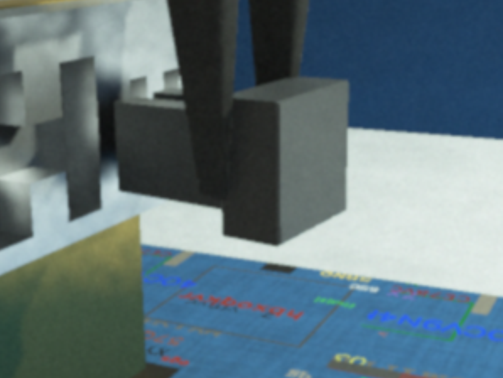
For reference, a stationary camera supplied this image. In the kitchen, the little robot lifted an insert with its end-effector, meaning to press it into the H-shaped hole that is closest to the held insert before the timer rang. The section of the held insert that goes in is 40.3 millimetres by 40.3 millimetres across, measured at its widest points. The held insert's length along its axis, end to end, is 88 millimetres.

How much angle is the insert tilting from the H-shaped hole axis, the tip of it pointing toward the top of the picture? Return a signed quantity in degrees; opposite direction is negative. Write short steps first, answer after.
Tip at [143, 138]
50 mm back along its center line: [235, 150]
If it were straight, that would be at [239, 148]
The difference has a component of 1.6 px toward the bottom of the picture
At about 2.37 px/mm, that's 1.6 / 2.37 = 0.7 mm
Its back end leans asin(0.7 / 50) = 1° that way, so its tip points toward the top of the picture
Answer: 1
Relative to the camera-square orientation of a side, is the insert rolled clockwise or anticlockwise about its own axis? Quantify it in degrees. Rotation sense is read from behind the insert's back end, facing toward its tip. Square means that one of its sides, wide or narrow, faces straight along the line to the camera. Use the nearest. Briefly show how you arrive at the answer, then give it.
Across its tip, its midline runs from [141, 96] to [144, 178]
Square to the camera, that would run from [148, 96] to [137, 179]
So it's rolled about 16° anticlockwise
Answer: Anticlockwise, 16°
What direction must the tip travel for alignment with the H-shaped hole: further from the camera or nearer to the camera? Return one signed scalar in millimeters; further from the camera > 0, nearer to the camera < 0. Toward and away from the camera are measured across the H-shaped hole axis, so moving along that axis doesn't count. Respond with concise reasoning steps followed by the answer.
Tip at [143, 138], H-shaped hole at [156, 115]
Gap along the axis ≈ 8.5 mm
Pushed straight in, it lands at [128, 136]
Its miss has a component of 26.2 px nearer to the camera
Scale that way ≈ 1.23 px/mm
Offset = 26.2 / 1.23 = 21.3 mm
Answer: 21.3
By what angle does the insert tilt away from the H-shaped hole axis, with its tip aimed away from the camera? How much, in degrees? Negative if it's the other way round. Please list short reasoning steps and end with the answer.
If it were straight, the insert would be seen about 55° from end-on
It's seen about 52° from end-on
Its back end leans 55 - 52 = 3° nearer to the camera, so its tip points further from the camera
Answer: 3
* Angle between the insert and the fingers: 90°
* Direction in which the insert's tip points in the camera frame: [-0.78, -0.12, 0.62]
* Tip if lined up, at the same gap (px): [171, 117]
